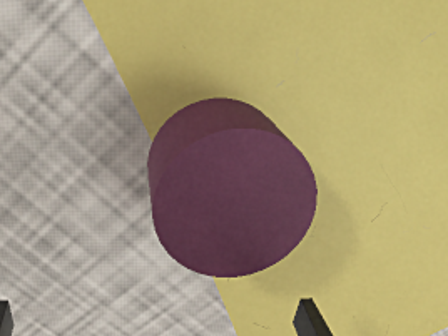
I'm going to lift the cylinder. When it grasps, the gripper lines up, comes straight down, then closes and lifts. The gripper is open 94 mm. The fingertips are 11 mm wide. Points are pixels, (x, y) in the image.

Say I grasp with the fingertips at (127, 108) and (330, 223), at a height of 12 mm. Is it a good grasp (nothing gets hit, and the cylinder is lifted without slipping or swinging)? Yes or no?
Yes
